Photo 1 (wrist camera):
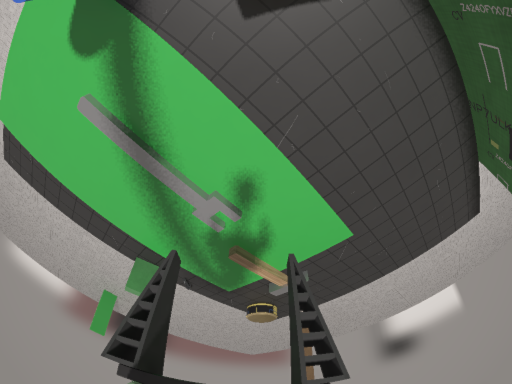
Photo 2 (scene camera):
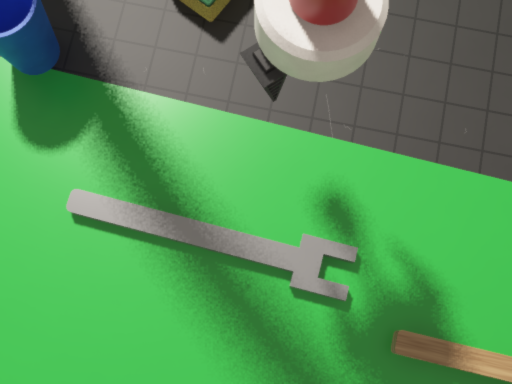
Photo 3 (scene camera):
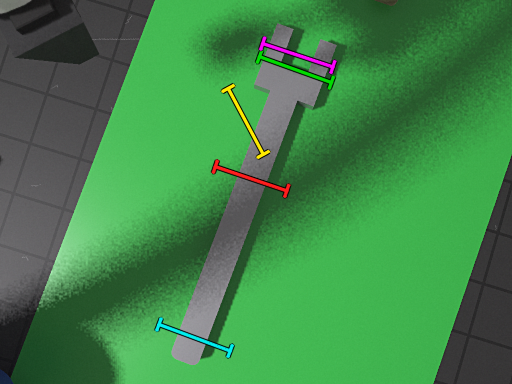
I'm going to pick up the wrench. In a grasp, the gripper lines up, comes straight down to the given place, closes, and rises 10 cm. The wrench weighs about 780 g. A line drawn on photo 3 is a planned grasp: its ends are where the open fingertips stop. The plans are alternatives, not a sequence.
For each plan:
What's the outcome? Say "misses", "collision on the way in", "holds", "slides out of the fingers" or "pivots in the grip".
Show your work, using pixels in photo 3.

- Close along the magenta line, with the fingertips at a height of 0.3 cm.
Open fingertips: [262, 43] and [332, 66]
Way in: clear.
The fingers overlap it by 1.0 cm from their tips.
Width at the pads: 5.1 cm
Once gripped, the pads press on it head-on.
Weight: about 780 g
Center of mass: [251, 180], 11.1 cm horizontally from the middle of where it's gripped
That's more twist than the pads can resist.
Answer: pivots in the grip

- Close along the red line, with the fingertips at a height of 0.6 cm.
Open fingertips: [215, 166] and [286, 190]
Way in: clear.
The fingers overlap it by 0.7 cm from their tips.
Width at the pads: 2.3 cm
Once gripped, the pads press on it head-on.
Weight: about 780 g
Center of mass: [251, 180], 0.1 cm horizontally from the middle of where it's gripped
The pads can hold that.
Answer: holds
